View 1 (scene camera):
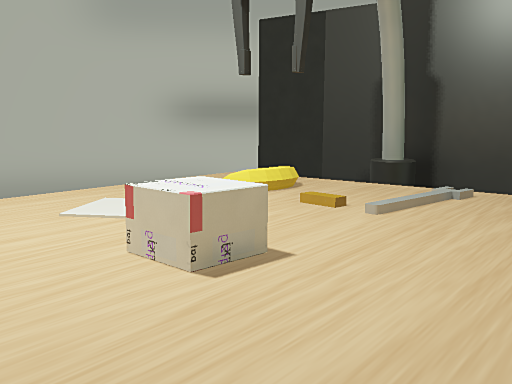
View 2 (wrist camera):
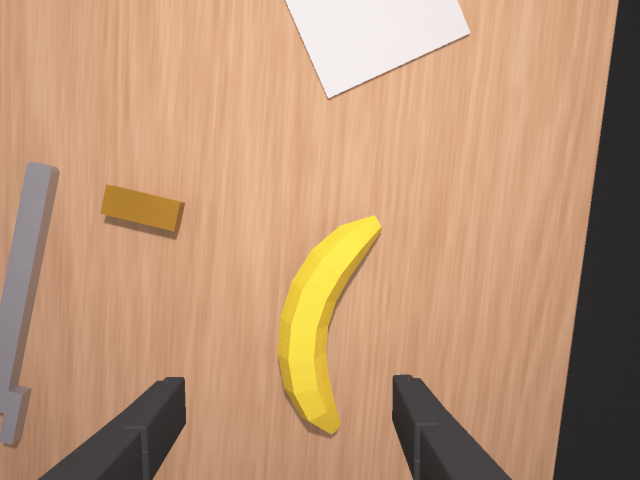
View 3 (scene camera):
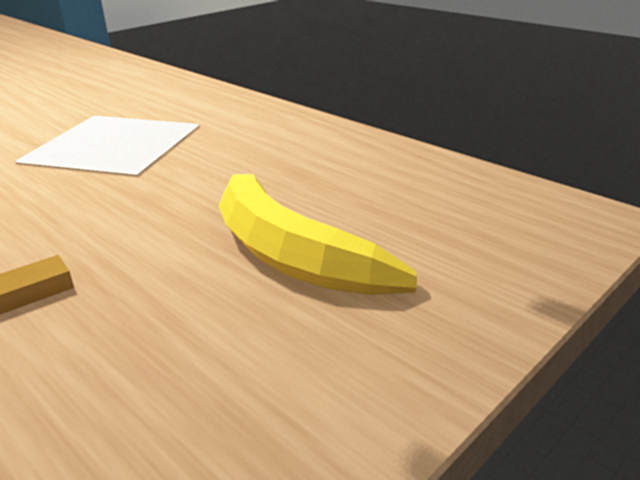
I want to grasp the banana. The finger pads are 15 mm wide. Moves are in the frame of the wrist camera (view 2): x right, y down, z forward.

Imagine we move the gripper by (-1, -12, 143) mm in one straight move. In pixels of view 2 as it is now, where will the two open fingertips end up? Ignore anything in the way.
(249, 304) and (354, 303)

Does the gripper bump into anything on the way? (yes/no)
no

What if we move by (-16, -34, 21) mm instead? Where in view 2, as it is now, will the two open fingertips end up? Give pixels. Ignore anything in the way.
(162, 298) and (343, 296)

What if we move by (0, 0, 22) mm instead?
(203, 380) and (382, 378)

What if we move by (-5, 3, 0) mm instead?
(172, 408) and (378, 405)
